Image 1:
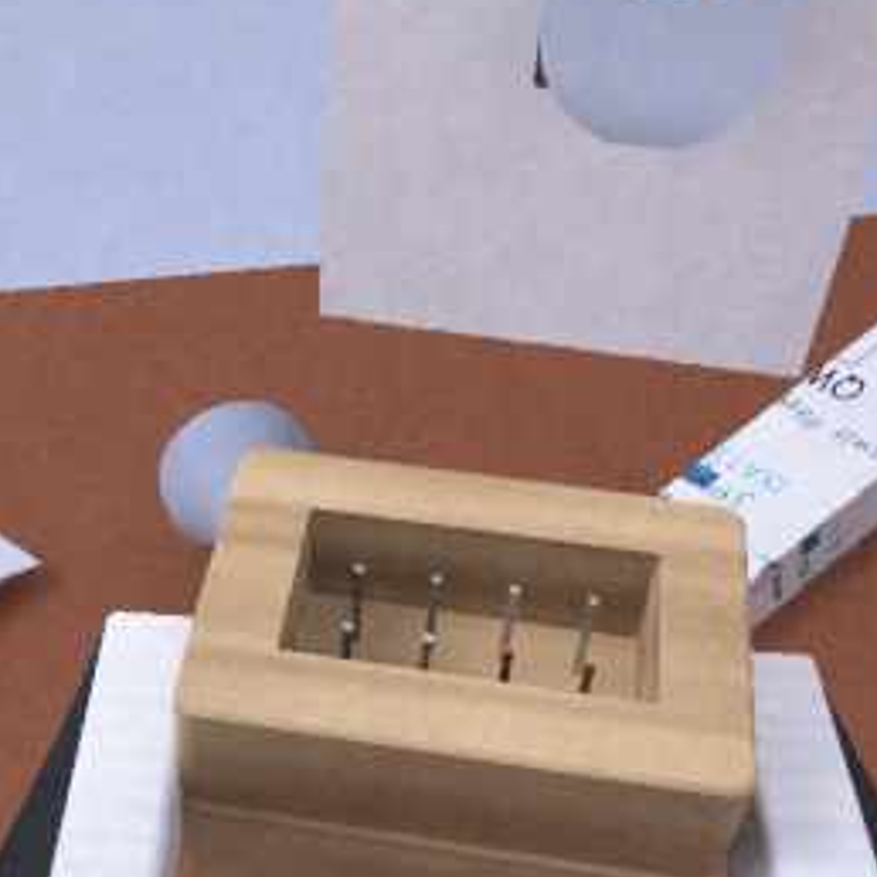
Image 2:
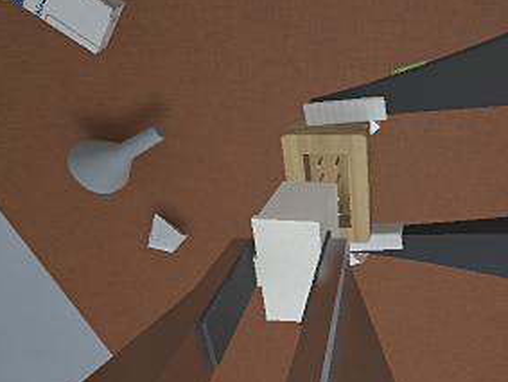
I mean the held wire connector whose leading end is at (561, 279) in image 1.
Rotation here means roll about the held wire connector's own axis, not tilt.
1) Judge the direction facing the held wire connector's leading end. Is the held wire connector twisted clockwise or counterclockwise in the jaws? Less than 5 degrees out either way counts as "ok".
ok
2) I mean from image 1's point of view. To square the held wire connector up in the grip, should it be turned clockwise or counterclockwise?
counterclockwise
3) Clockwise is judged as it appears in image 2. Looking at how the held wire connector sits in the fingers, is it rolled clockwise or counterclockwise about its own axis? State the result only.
clockwise
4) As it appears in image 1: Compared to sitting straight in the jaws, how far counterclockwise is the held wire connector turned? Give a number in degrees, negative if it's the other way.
-2
